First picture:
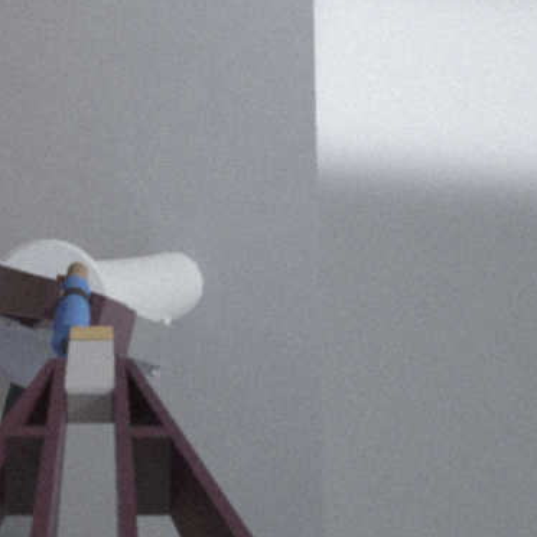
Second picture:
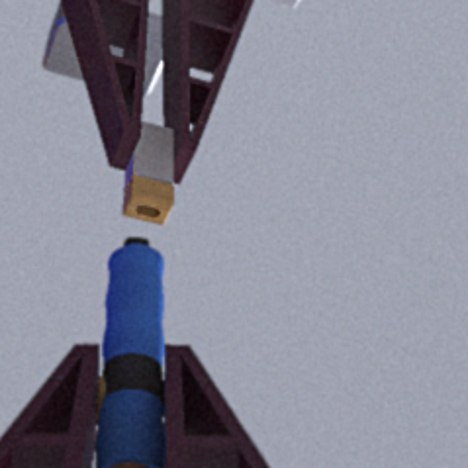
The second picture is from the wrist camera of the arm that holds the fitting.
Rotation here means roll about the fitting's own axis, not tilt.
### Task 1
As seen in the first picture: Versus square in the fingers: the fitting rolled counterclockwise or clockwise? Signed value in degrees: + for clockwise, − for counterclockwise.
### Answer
-4

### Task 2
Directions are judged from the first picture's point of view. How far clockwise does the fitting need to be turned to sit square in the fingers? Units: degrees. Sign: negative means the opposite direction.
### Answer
+4
